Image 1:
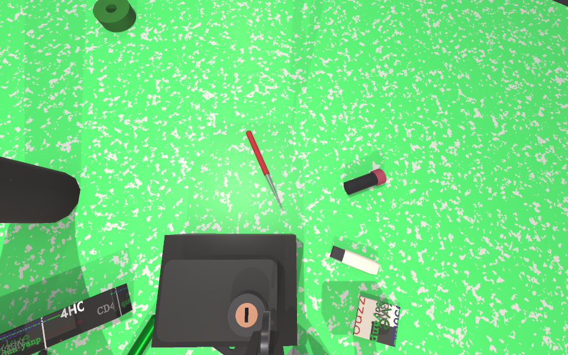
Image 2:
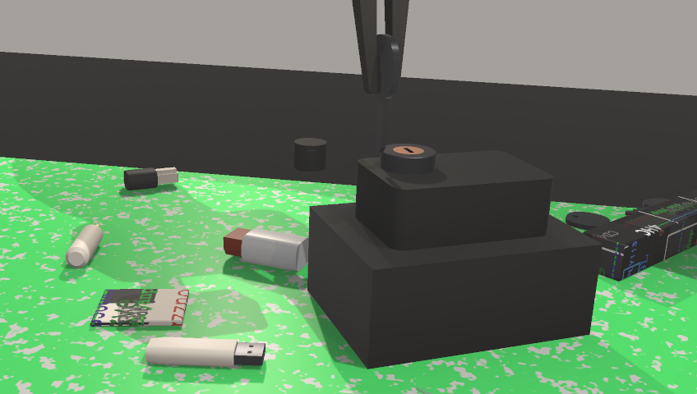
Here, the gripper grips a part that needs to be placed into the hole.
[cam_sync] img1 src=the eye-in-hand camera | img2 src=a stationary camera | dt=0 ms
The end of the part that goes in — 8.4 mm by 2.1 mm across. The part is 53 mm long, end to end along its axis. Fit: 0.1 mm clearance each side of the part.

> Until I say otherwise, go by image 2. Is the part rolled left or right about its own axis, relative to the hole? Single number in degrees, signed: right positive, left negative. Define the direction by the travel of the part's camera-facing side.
0
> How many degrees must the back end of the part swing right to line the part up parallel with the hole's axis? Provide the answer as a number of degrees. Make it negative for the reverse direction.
0
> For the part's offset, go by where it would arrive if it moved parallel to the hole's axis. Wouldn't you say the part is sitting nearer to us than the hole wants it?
Yes
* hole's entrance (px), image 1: (246,315)
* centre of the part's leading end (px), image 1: (268,314)
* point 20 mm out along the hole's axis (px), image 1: (241,329)
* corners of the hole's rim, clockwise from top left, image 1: (245,307), (248,307), (248,322), (244,322)
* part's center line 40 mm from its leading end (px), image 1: (265,347)
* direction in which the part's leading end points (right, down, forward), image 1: [-0.03, 0.22, 0.97]
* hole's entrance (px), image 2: (408,150)
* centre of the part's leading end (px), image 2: (379,151)
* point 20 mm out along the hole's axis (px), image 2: (411,107)
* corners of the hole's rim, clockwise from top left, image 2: (402,148), (406,147), (414,152), (410,152)
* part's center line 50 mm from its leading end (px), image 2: (385,41)
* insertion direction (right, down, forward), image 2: [-0.04, 0.95, 0.31]
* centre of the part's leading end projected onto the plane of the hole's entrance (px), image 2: (379,152)
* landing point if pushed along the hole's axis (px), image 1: (268,314)
